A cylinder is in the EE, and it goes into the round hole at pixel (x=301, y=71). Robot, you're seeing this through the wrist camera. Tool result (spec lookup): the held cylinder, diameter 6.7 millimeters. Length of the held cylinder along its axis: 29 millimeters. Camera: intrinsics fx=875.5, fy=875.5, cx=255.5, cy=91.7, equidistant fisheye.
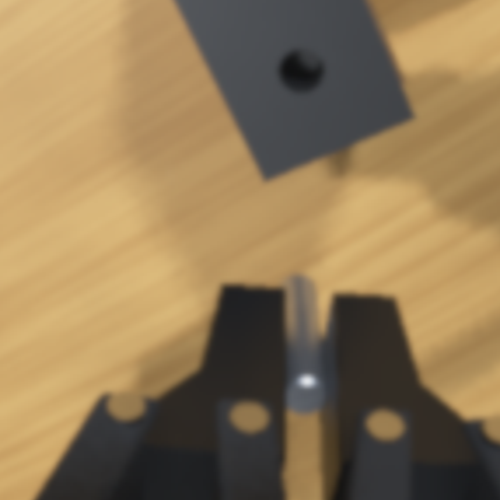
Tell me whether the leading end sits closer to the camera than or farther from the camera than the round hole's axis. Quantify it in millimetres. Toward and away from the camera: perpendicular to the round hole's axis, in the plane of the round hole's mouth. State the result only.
37.0 mm farther
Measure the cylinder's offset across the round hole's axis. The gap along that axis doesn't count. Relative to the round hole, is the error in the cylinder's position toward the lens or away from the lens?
Away from the lens
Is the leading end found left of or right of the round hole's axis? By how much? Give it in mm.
4.0 mm left
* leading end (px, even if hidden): [297, 289]
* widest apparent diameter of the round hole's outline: 46 px
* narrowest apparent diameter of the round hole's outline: 44 px
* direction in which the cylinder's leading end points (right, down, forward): [0.00, -0.34, 0.94]
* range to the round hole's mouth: 13.8 cm
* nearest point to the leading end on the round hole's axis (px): [302, 78]
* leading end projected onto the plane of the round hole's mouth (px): [296, 277]
